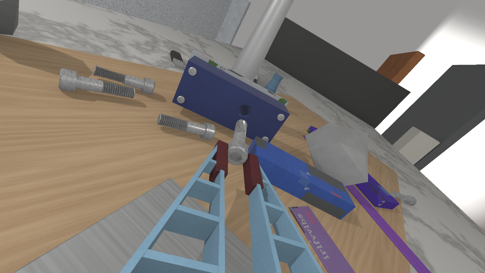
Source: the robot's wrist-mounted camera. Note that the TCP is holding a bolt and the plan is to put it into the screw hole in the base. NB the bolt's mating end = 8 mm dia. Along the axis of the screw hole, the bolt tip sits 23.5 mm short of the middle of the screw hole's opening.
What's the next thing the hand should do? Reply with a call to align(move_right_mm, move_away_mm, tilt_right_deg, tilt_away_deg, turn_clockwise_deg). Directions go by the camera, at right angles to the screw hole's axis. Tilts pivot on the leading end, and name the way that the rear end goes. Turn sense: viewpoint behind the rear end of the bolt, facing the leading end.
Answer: align(2.8, -0.2, 6, 1, 0)
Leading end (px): (241, 124)
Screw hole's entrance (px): (244, 110)
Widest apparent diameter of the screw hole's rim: 11 px
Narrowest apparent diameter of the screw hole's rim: 10 px
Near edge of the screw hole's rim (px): (244, 105)
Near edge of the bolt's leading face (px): (241, 119)
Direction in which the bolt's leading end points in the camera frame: [0.09, -0.49, 0.87]
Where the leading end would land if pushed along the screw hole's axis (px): (241, 111)
